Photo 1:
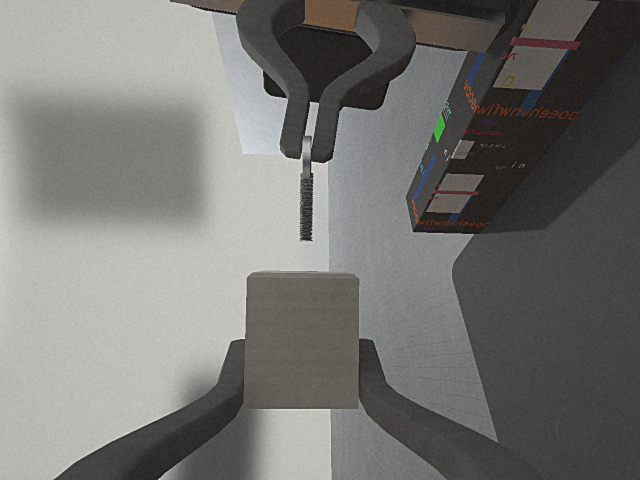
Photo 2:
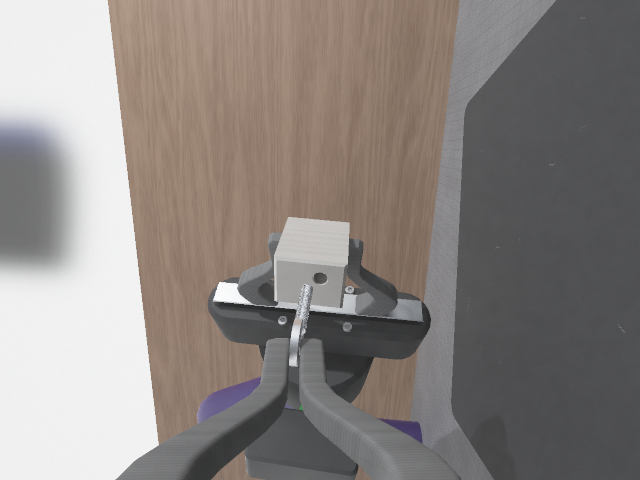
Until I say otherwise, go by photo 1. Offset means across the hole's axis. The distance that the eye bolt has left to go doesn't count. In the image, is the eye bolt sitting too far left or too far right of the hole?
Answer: Left
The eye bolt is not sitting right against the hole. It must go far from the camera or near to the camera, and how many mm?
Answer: Near to the camera, by 2.1 mm.
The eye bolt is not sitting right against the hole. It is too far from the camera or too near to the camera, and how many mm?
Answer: Too far from the camera, by 2.1 mm.
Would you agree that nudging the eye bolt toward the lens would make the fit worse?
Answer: No
